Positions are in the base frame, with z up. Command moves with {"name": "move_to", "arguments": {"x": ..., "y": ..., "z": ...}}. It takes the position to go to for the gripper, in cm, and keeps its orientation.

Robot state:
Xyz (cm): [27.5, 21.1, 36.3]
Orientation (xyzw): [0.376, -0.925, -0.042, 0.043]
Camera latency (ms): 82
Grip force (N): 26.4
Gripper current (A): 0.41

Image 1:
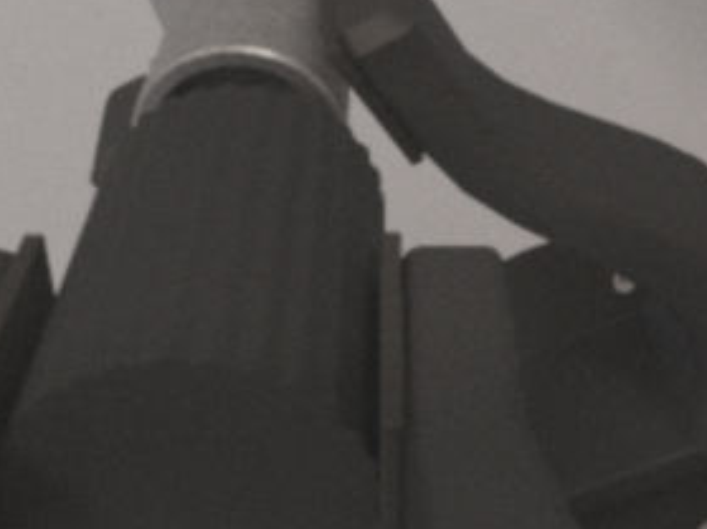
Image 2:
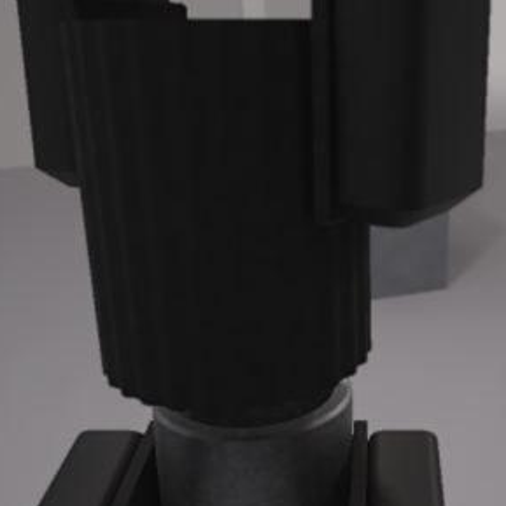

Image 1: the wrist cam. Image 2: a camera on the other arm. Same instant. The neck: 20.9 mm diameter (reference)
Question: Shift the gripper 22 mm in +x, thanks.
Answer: {"name": "move_to", "arguments": {"x": 29.7, "y": 21.1, "z": 36.3}}
